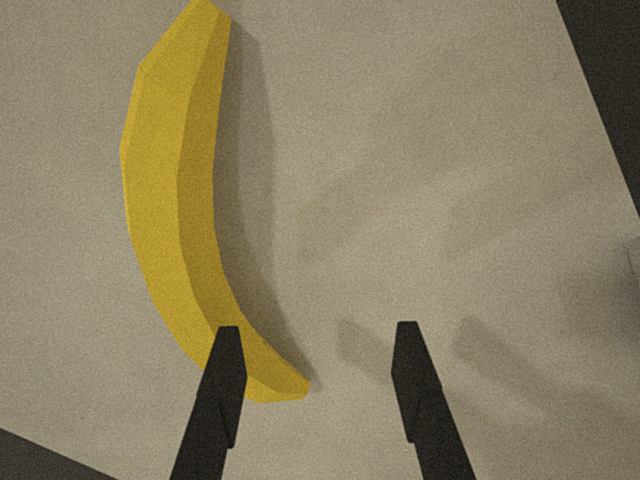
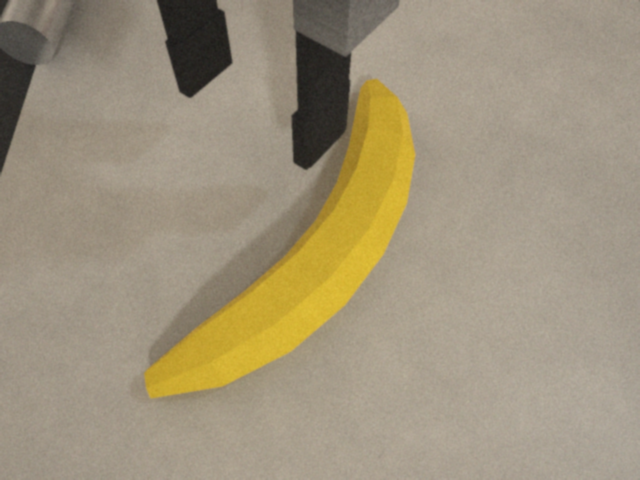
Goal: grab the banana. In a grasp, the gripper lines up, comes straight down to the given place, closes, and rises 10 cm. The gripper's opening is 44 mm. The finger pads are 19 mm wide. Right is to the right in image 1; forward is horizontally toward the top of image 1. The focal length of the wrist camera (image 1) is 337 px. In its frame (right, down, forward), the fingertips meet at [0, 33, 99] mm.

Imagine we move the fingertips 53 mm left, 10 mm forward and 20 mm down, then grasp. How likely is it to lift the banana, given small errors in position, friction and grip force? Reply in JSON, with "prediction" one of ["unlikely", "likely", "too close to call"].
{"prediction": "too close to call"}
